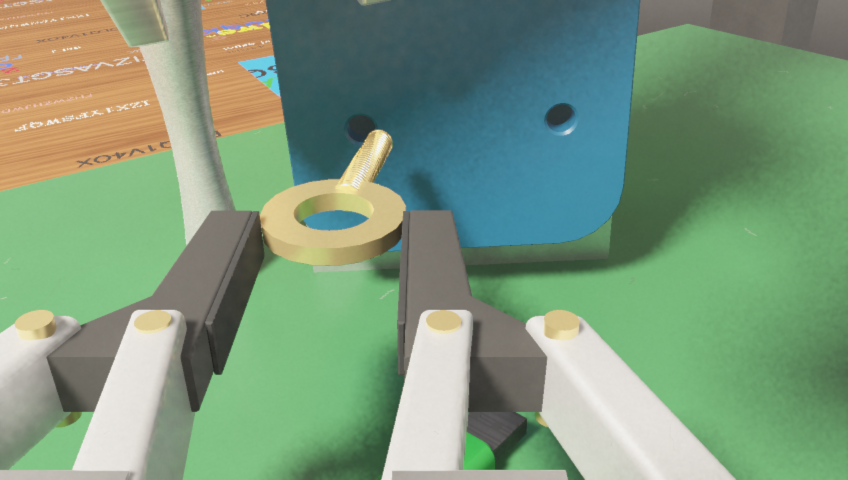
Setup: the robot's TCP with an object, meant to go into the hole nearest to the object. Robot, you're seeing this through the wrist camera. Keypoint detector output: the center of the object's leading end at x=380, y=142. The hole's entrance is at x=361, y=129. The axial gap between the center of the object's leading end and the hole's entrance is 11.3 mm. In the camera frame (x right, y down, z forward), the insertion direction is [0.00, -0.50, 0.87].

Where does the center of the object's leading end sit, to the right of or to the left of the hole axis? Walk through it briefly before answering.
Tip at x=380, y=142, hole at x=361, y=129
Gap along the axis ≈ 11.3 mm
Pushed straight in, it lands at x=382, y=123
Its miss has a component of 20.0 px to the right
Scale that way ≈ 4.34 px/mm
Offset = 20.0 / 4.34 = 4.6 mm
Answer: right

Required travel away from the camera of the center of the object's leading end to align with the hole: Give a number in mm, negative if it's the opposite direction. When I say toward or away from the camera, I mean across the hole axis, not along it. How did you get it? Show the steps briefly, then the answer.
Tip at x=380, y=142, hole at x=361, y=129
Gap along the axis ≈ 11.3 mm
Pushed straight in, it lands at x=382, y=123
Its miss has a component of 10.0 px nearer to the camera
Scale that way ≈ 4.07 px/mm
Offset = 10.0 / 4.07 = 2.5 mm
Answer: 2.5

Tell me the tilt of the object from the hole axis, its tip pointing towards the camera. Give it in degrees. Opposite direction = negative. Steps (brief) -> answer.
Tip at x=380, y=142
30 mm back along its center line: x=342, y=205
If it were straight, that would be at x=371, y=204
The difference has a component of 7.6 px further from the camera
At about 4.84 px/mm, that's 7.6 / 4.84 = 1.6 mm
Its rear end leans asin(1.6 / 30) = 3° that way, so its tip points nearer to the camera
Answer: 3

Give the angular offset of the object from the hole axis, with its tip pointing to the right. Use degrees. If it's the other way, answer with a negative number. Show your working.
Tip at x=380, y=142
30 mm back along its center line: x=342, y=205
If it were straight, that would be at x=371, y=204
The difference has a component of 28.5 px to the left
At about 5.47 px/mm, that's 28.5 / 5.47 = 5.2 mm
Its rear end leans asin(5.2 / 30) = 10° that way, so its tip points to the right
Answer: 10
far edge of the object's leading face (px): x=378, y=154
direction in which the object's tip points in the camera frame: [0.18, -0.51, 0.84]
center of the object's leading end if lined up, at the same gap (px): x=357, y=148
